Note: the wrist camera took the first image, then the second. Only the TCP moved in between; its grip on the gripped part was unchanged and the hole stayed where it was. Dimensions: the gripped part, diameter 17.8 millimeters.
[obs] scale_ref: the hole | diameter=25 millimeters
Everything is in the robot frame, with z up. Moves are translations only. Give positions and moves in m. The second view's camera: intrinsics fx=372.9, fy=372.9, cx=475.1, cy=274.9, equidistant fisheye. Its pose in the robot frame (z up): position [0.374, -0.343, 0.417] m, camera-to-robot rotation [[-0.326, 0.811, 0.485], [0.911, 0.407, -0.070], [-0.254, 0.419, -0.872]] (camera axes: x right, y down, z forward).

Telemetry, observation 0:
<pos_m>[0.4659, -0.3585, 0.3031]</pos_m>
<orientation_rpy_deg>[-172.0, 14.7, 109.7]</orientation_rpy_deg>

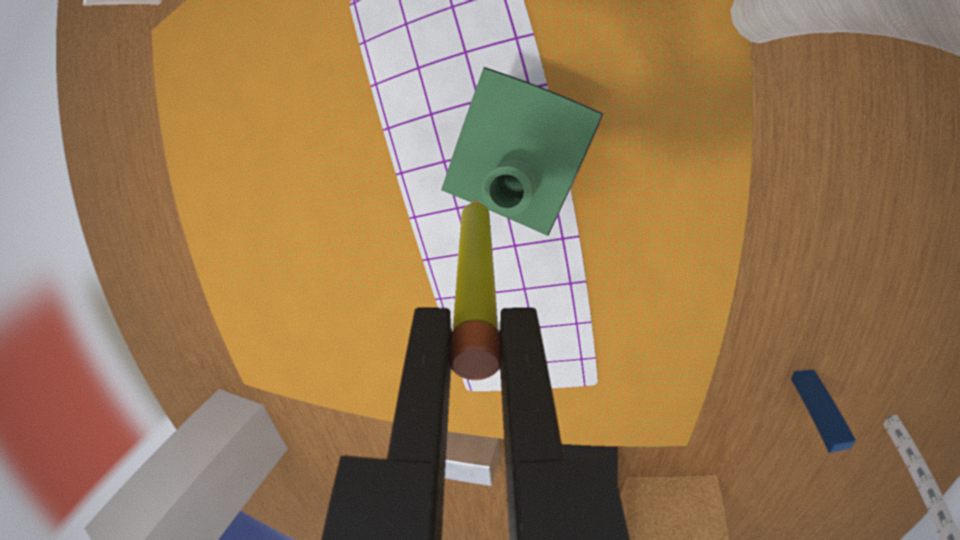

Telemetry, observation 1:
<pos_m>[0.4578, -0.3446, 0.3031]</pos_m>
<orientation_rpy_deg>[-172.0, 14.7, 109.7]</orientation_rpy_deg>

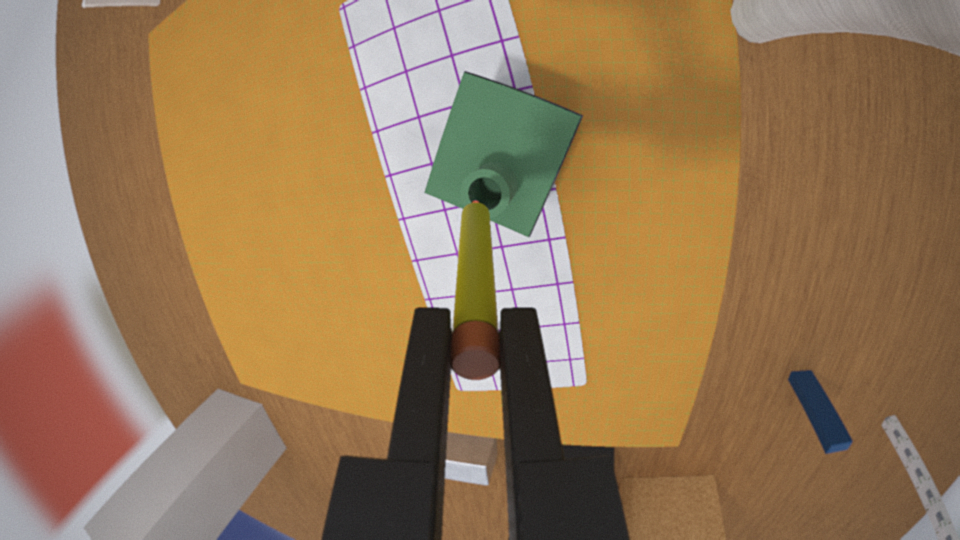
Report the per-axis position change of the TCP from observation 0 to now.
[-0.0081, 0.0139, 0.0000]

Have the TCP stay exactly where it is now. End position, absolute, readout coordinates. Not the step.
[0.4578, -0.3446, 0.3031]

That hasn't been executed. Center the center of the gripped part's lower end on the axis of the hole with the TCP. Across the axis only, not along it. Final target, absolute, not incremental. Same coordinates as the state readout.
[0.4568, -0.3434, 0.3031]

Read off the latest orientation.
[-172.0, 14.7, 109.7]
